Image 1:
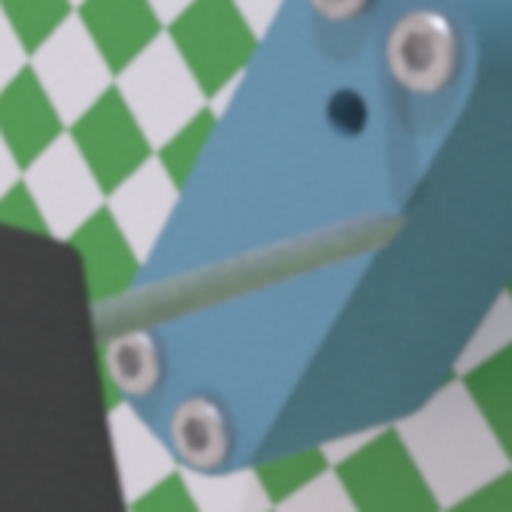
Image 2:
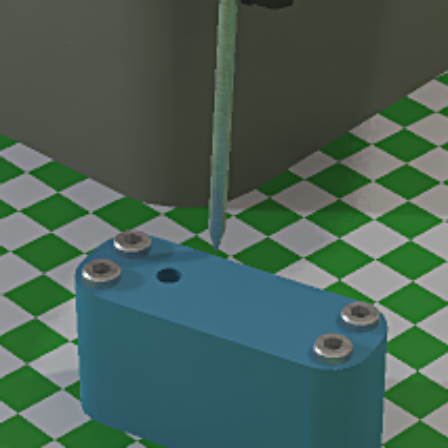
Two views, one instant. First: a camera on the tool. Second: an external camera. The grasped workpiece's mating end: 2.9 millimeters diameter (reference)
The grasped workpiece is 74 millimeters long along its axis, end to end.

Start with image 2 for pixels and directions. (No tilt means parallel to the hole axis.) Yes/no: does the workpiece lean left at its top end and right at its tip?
no
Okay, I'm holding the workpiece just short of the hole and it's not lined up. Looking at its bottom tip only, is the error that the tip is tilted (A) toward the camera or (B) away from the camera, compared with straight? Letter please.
A
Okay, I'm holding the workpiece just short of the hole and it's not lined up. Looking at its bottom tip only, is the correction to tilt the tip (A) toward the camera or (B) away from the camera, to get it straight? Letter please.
B
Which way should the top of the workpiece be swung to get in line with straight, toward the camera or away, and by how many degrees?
Toward the camera, 4°
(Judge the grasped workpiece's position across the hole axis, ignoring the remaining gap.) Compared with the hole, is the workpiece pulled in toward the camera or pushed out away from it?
Pushed out
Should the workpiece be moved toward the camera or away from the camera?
toward the camera
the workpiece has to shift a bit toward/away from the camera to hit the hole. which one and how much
toward, 7 mm
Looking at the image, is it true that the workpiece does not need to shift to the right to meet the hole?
Yes
